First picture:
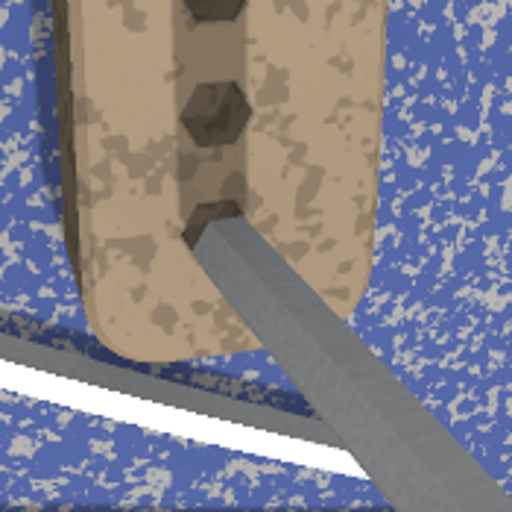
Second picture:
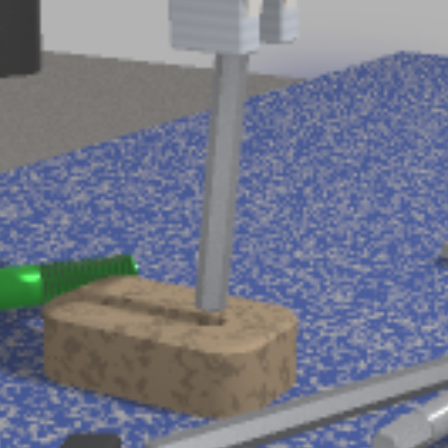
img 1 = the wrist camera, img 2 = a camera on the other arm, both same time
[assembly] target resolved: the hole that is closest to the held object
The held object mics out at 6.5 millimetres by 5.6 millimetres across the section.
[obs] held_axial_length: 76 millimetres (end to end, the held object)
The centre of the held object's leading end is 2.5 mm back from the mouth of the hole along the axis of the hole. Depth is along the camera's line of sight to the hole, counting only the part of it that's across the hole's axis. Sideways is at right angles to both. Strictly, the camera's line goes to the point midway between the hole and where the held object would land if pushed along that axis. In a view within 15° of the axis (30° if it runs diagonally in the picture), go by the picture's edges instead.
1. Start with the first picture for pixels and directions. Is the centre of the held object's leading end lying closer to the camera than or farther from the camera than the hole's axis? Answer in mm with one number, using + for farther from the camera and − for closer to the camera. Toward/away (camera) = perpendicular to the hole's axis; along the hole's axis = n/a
0

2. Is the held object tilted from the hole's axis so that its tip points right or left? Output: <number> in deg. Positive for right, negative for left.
-6
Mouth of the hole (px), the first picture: (217, 232)
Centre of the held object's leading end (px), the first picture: (223, 244)
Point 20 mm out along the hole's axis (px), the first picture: (282, 345)
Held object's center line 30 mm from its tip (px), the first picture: (385, 430)
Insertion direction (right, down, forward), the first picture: [-0.13, -0.32, 0.94]
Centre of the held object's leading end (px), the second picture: (210, 308)
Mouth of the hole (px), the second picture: (210, 320)
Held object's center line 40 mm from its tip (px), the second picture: (227, 108)
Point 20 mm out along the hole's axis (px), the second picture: (211, 224)
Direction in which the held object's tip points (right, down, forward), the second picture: [-0.11, 0.98, 0.15]
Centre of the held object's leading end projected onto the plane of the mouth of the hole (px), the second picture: (210, 320)
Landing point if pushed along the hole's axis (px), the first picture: (216, 232)
